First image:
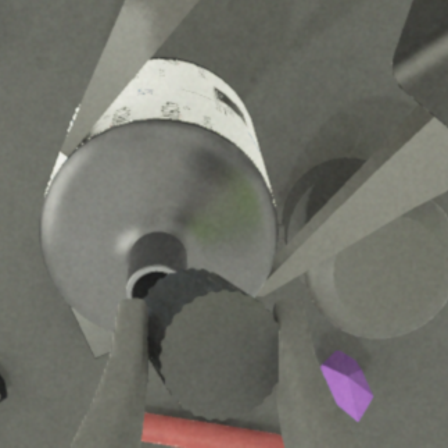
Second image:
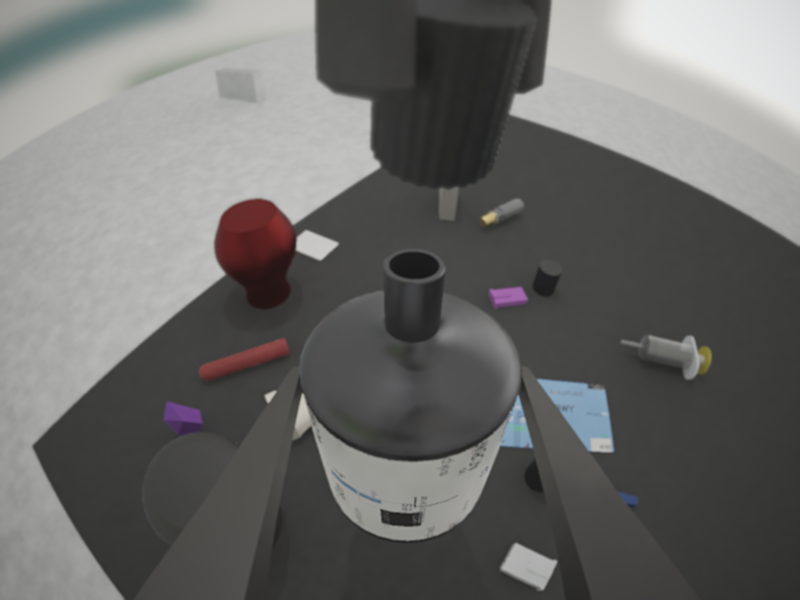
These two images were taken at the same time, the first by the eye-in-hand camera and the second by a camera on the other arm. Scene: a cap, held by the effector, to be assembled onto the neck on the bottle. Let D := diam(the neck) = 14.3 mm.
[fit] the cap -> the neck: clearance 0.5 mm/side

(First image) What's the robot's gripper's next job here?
Swing the cap's rear end 10° to the left and 19° away from the viewer, pivoting on its leading end. Shift the cap 7.0 mm to the left and 11.7 mm away from the viewer. Then slide it straight on.
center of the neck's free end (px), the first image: (157, 294)
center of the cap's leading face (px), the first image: (191, 322)
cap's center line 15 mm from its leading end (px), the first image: (209, 340)
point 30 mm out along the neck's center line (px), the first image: (154, 371)
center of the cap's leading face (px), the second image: (433, 146)
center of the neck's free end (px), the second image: (414, 264)
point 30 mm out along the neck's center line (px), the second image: (417, 136)
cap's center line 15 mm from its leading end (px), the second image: (446, 64)
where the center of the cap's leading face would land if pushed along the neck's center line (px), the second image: (425, 301)
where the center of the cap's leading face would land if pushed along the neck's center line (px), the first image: (188, 246)
